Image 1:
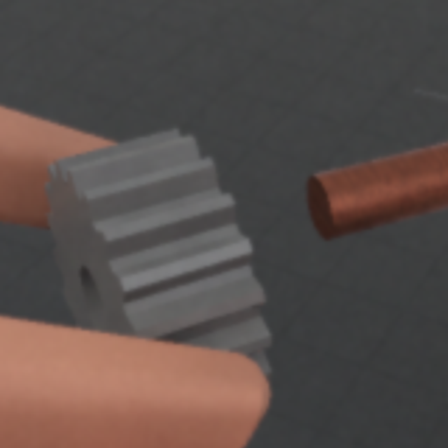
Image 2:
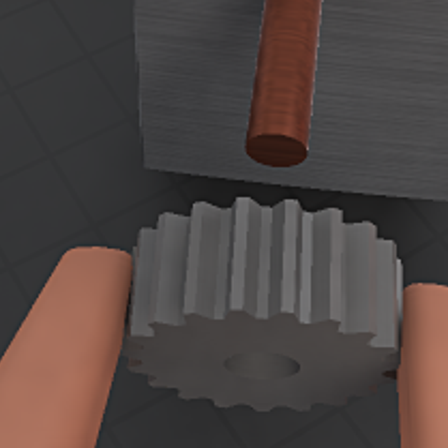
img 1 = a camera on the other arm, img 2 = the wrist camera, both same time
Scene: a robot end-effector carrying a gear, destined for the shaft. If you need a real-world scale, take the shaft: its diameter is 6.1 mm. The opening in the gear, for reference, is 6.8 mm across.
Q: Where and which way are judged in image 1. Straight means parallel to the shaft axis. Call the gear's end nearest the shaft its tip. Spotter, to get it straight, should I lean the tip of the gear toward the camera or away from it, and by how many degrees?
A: Toward the camera, 2°
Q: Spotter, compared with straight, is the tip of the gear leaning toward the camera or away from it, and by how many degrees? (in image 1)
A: Away from the camera, 2°
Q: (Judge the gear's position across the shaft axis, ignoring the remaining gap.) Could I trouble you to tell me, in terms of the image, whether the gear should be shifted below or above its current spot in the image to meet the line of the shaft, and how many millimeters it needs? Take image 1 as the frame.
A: Above, 2.7 mm
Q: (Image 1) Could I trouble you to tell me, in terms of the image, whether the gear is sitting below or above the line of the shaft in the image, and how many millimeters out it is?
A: Below, 2.7 mm
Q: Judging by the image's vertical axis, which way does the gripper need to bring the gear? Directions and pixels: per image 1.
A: Up
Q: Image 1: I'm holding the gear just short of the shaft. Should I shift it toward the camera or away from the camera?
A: I should shift it toward the camera.
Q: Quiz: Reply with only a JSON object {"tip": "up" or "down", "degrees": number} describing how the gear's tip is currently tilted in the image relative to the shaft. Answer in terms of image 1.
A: {"tip": "up", "degrees": 2}
